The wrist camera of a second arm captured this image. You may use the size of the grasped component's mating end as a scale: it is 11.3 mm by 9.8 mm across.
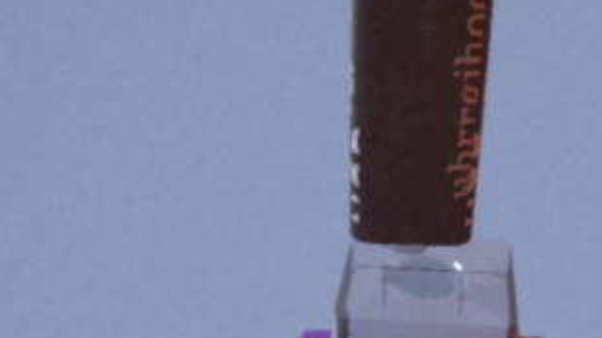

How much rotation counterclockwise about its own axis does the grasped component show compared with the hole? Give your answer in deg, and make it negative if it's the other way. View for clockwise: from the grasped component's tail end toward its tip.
4
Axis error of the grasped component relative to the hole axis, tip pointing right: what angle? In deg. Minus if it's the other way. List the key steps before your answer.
Tip at [408, 245]
30 mm back along its center line: [418, 52]
If it were straight, that would be at [411, 54]
The difference has a component of 6.1 px right
At about 7.57 px/mm, that's 6.1 / 7.57 = 0.8 mm
Its tail end leans asin(0.8 / 30) = 2° that way, so its tip points left
Answer: -2
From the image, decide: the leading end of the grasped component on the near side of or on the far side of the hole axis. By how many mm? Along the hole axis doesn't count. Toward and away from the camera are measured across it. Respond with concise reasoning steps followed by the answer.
Tip at [408, 245], hole at [428, 275]
Gap along the axis ≈ 6.9 mm
Pushed straight in, it lands at [407, 281]
Its miss has a component of 7.0 px to the near side
Scale that way ≈ 3.6 px/mm
Offset = 7.0 / 3.6 = 1.9 mm
Answer: Near side, 1.9 mm
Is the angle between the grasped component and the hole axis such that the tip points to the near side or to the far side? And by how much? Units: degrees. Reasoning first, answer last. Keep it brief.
Tip at [408, 245]
30 mm back along its center line: [418, 52]
If it were straight, that would be at [411, 54]
The difference has a component of 2.5 px to the far side
At about 2.13 px/mm, that's 2.5 / 2.13 = 1.2 mm
Its tail end leans asin(1.2 / 30) = 2° that way, so its tip points to the near side
Answer: Near side, 2°
